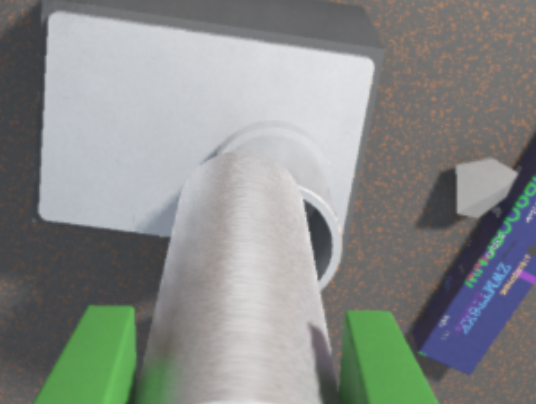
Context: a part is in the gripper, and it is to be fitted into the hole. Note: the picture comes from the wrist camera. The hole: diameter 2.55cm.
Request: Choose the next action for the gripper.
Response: Move the part 7.1 mm right and 16.8 mm away from the camera. Then guide it straight in.
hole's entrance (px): [276, 247]
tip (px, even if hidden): [241, 210]
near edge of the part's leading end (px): [238, 159]
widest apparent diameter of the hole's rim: 113 px
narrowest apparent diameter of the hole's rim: 106 px
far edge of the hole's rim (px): [278, 299]
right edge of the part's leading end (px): [293, 208]
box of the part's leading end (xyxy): [189, 159, 293, 259]
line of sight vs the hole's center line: 19°
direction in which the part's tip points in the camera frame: [-0.01, -0.43, 0.90]
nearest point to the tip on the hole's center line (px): [280, 289]
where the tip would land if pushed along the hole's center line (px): [241, 175]
